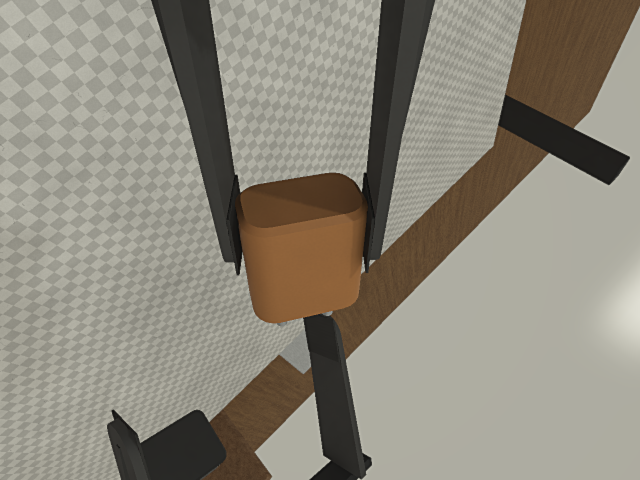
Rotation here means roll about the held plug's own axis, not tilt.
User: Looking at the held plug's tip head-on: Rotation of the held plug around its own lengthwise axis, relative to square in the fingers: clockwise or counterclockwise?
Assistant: Clockwise
